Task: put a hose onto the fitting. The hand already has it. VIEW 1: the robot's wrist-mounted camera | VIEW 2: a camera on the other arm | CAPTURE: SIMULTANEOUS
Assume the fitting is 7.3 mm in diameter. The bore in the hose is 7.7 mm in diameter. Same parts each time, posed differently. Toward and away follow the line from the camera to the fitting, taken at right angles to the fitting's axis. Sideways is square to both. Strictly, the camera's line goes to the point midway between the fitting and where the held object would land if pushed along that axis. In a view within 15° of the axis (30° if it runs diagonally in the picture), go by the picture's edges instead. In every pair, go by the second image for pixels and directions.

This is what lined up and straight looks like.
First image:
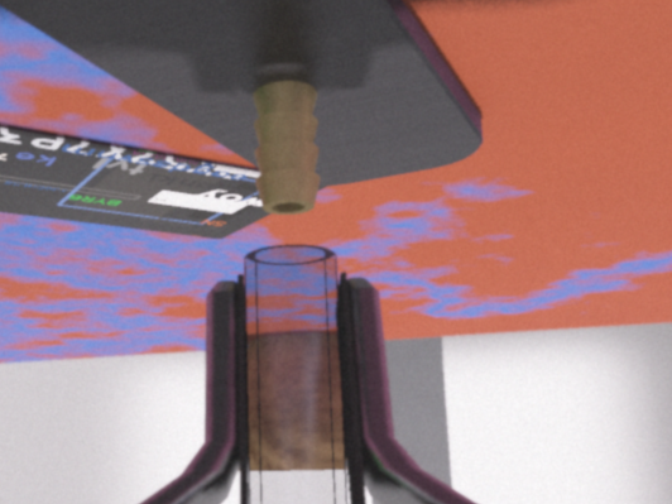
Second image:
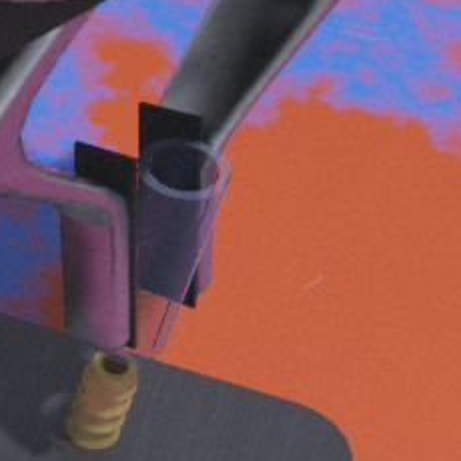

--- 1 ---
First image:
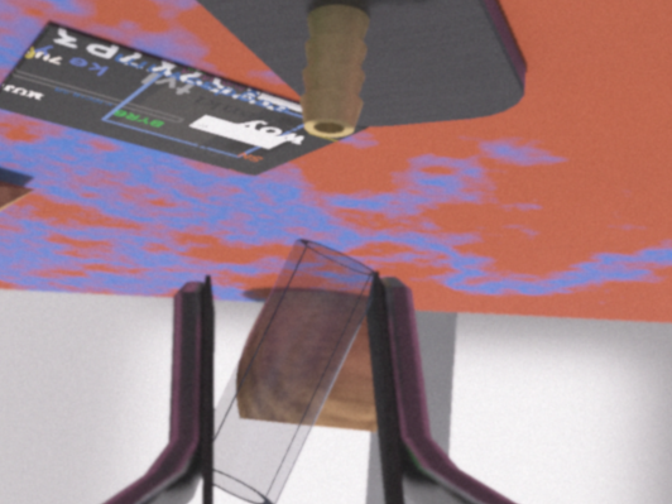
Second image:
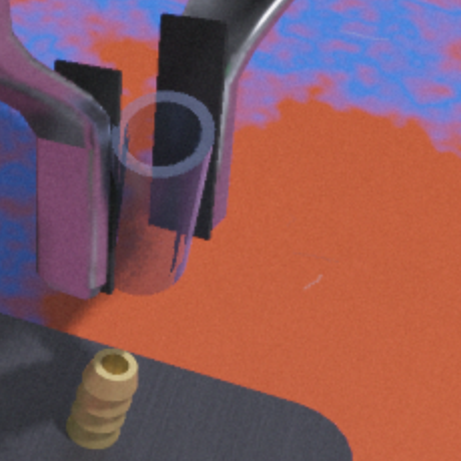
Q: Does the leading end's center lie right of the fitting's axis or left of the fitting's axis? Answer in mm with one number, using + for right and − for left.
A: -1
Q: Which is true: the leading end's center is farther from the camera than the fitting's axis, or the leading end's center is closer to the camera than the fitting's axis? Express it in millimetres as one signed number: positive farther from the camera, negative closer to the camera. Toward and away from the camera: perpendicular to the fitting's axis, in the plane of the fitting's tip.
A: 3
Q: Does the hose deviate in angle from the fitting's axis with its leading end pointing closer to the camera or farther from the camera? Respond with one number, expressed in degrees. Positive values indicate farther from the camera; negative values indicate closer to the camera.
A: 20.4
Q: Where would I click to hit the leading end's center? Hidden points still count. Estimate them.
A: (143, 259)
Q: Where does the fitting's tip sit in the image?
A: (115, 364)

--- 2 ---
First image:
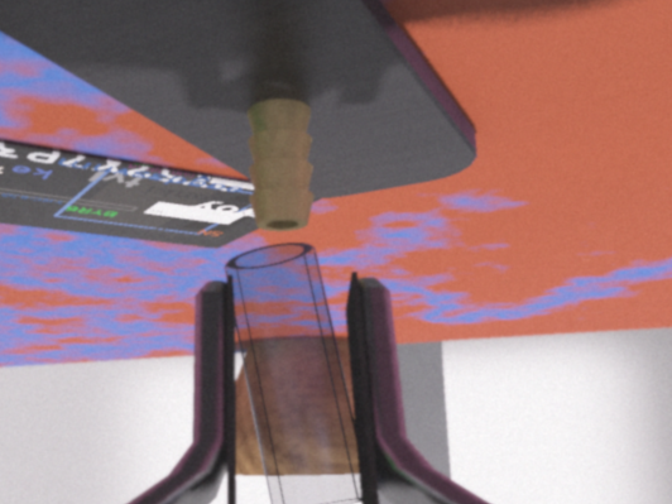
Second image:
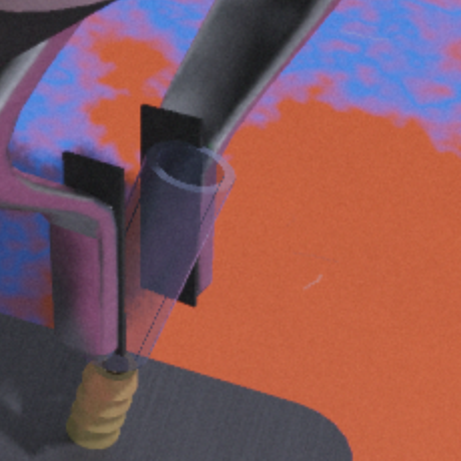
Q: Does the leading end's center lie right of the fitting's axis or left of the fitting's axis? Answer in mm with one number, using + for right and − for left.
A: -2
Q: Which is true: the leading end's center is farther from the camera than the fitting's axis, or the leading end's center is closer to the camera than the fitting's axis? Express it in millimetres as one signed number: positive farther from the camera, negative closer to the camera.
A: -1
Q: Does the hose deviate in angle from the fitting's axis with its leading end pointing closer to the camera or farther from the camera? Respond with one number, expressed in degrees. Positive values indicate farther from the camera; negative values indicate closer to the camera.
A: -8.9
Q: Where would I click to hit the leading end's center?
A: (108, 346)
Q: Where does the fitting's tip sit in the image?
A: (115, 364)
